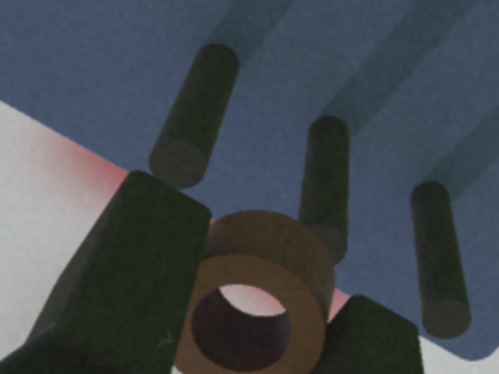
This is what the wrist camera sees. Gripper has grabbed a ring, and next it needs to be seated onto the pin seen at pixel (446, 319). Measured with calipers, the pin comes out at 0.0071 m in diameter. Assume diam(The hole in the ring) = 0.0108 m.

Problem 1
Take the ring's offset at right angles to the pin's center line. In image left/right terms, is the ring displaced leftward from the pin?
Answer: Yes
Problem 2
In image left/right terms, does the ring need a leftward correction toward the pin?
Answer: No
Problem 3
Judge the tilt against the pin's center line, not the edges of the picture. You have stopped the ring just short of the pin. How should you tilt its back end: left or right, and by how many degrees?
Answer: Right, 4.0°
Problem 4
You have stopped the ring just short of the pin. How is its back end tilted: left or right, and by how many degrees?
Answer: Left, 4.0°
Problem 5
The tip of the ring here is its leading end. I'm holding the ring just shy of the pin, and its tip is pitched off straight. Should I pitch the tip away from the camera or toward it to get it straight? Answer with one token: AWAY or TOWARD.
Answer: TOWARD
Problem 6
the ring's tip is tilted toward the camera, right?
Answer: no
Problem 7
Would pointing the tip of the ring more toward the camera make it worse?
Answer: No
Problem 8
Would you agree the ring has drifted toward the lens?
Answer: Yes
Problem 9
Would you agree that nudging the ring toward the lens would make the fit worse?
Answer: Yes
